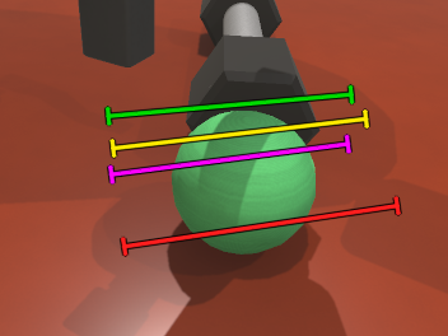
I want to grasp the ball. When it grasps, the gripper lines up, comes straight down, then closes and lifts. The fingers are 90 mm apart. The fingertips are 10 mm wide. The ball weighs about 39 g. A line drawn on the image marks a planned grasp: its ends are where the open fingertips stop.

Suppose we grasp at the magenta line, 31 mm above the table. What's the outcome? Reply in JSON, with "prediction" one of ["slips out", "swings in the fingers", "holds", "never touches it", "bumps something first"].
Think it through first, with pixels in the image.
Open fingertips: (111, 174) and (347, 143)
Way in: clear.
The fingers overlap it by 19 mm from their tips.
Width at the pads: 47 mm
Once gripped, the pads press on it about 15° from head-on.
Weight: about 39 g
Center of mass: (242, 181), 6 mm horizontally from the middle of where it's gripped
The pads can hold that.
Answer: {"prediction": "holds"}
